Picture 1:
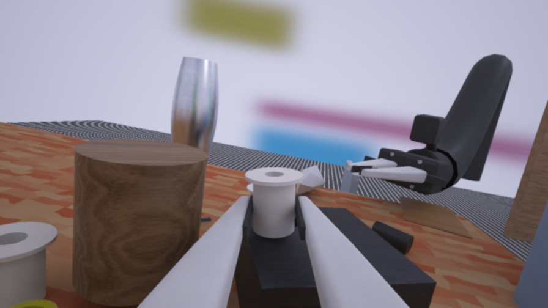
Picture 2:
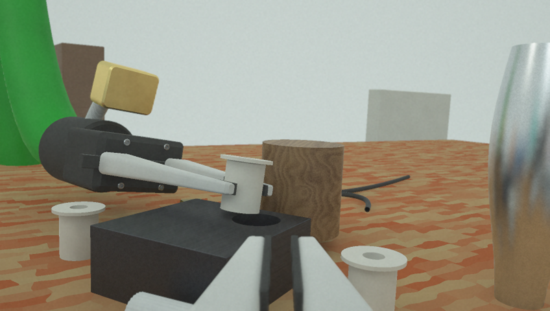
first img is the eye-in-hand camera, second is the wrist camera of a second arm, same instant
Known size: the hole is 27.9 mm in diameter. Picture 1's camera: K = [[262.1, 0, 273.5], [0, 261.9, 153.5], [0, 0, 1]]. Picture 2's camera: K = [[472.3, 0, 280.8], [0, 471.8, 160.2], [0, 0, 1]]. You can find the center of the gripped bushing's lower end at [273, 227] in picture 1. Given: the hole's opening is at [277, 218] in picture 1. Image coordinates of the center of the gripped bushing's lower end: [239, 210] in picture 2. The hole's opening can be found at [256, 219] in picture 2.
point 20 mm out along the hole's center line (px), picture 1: [282, 188]
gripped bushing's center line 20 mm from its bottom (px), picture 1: [274, 194]
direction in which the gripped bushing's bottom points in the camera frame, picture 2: [-0.14, 0.99, 0.02]
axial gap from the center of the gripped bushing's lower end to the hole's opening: 1.8 mm
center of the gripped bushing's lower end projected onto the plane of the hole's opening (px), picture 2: [239, 213]
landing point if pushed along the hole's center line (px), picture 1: [273, 230]
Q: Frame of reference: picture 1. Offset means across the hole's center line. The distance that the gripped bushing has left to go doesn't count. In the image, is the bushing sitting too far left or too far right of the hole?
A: Left
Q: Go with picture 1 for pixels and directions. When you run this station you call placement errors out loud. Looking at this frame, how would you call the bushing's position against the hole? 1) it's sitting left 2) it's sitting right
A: 1
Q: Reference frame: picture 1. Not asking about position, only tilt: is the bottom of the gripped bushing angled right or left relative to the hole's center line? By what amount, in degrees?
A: 8 deg right
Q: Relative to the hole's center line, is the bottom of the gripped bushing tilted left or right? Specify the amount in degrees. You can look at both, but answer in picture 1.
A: 8 deg right
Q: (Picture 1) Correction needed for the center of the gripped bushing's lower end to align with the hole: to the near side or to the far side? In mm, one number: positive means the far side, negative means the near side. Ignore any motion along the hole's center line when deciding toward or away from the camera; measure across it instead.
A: 17.0
